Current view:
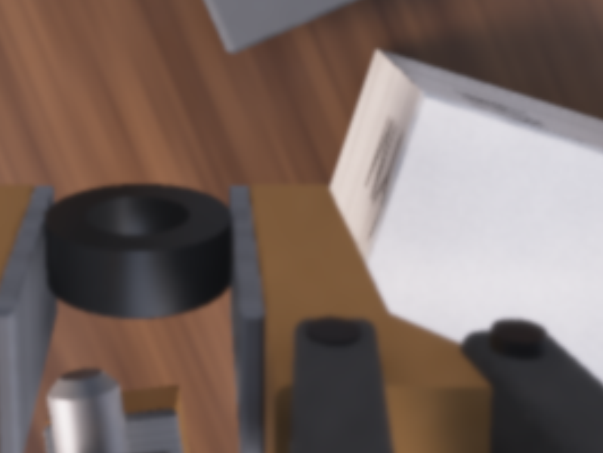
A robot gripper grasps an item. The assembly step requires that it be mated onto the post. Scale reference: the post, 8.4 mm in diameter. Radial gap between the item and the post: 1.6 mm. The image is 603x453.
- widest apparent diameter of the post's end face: 43 px
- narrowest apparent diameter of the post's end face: 11 px
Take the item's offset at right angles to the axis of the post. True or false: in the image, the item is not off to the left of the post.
True
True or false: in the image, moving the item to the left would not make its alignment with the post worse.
True
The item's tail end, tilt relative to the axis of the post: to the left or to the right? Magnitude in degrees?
6.5 deg right
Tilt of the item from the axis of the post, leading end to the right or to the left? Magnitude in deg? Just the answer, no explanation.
6.5 deg left
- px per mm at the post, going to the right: 8.6
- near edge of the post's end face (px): (81, 380)
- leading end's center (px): (139, 279)
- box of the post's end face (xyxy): [60, 367, 102, 380]
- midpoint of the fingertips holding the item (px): (142, 248)
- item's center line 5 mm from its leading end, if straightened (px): (132, 235)
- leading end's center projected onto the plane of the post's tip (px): (153, 375)
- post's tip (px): (81, 374)
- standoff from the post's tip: 0.0108 m
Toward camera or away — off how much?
5.3 mm toward the camera.
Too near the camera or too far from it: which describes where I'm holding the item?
Too near the camera.
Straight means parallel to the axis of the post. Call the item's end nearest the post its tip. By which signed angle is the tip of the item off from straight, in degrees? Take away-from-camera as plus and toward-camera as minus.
+13.4°
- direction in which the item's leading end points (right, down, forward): [0.03, 0.98, 0.19]
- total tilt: 14.9 deg
